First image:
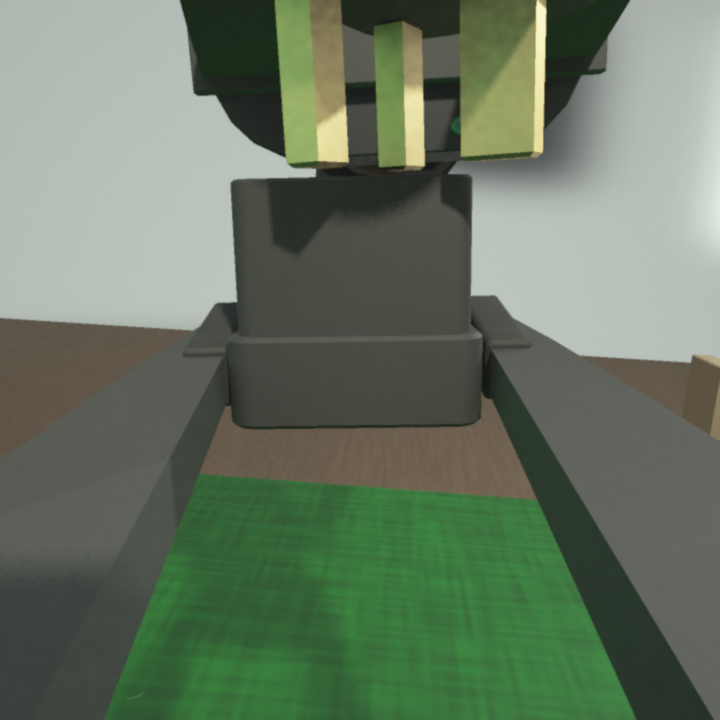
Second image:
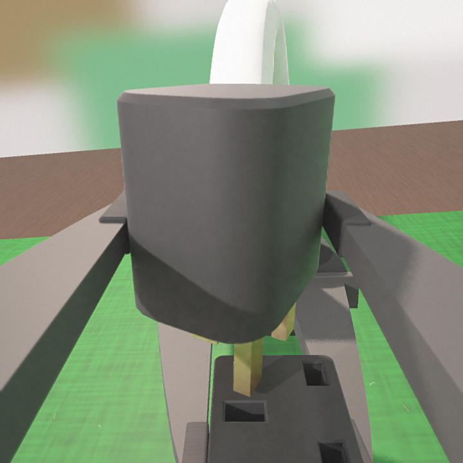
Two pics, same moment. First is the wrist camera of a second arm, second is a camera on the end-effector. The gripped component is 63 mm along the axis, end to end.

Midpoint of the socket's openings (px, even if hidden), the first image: [354, 186]
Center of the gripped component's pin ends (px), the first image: [437, 164]
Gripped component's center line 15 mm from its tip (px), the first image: [435, 22]
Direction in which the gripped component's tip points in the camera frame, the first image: [0.05, 0.97, 0.24]
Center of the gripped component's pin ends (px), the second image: [232, 346]
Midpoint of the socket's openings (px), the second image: [279, 410]
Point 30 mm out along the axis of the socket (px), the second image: [285, 294]
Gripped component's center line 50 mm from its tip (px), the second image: [235, 153]
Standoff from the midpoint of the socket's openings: 1 mm
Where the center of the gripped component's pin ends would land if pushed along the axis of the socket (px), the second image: [232, 349]
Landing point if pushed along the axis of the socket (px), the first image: [437, 172]
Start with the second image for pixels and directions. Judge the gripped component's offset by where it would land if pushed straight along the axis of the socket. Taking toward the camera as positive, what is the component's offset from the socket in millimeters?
-19 mm
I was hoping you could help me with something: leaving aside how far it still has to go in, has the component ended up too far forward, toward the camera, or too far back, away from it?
back
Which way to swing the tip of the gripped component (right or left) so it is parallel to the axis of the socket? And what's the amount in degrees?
Right, 1.3°
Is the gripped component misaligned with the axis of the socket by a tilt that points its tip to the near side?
Yes
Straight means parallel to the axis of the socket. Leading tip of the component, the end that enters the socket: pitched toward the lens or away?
Toward the lens
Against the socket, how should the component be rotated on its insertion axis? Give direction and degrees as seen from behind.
Anticlockwise 26.8°
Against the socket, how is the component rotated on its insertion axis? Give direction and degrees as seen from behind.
Clockwise 26.8°
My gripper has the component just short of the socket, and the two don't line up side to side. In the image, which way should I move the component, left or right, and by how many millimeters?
Right, 11 mm
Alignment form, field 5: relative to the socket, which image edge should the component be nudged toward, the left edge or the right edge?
Right edge
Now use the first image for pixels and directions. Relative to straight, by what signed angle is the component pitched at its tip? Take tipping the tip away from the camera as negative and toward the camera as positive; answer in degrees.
-3.1°
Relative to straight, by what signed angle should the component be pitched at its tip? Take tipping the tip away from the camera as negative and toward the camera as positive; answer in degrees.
+3.1°
